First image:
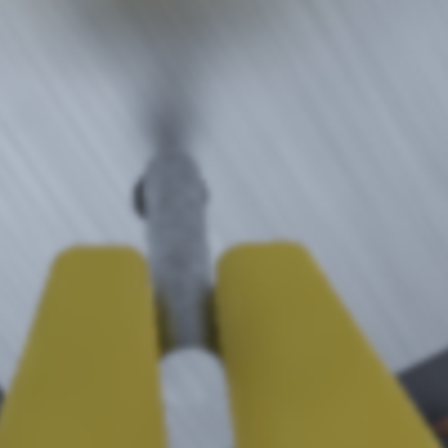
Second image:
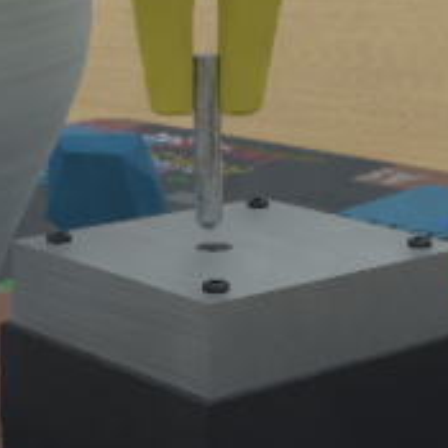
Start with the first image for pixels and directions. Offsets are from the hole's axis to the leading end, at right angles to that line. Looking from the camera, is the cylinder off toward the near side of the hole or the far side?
Near side
